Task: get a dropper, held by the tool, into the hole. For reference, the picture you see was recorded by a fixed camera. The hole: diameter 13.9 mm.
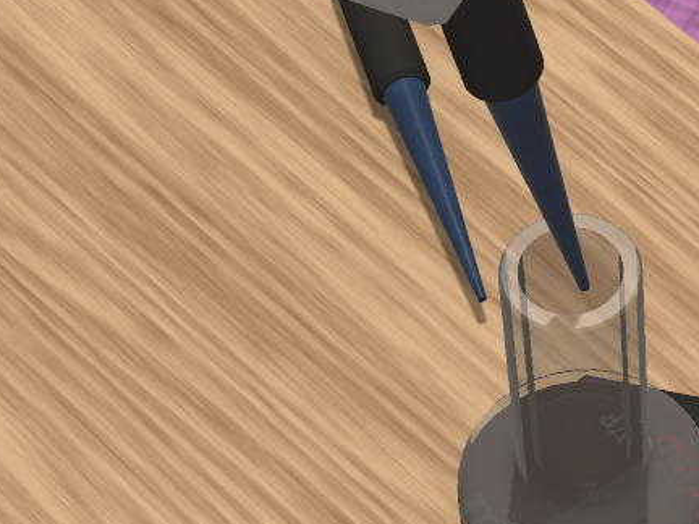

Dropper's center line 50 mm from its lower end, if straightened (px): (569, 49)
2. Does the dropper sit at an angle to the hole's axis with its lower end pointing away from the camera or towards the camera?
Towards
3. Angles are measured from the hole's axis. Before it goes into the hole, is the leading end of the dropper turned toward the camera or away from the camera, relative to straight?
toward
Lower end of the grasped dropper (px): (584, 286)
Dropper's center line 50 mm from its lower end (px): (493, 45)
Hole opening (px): (570, 270)
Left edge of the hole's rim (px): (517, 274)
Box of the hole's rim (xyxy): [517, 227, 623, 315]
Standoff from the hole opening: 1.4 mm
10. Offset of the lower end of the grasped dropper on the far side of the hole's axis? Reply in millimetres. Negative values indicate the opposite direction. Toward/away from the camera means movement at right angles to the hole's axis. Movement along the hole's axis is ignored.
-3.6
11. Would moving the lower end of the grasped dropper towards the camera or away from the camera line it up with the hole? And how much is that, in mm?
Away, 3.6 mm
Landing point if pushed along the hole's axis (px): (585, 292)
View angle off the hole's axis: 34°
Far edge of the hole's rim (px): (567, 227)
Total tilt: 10°
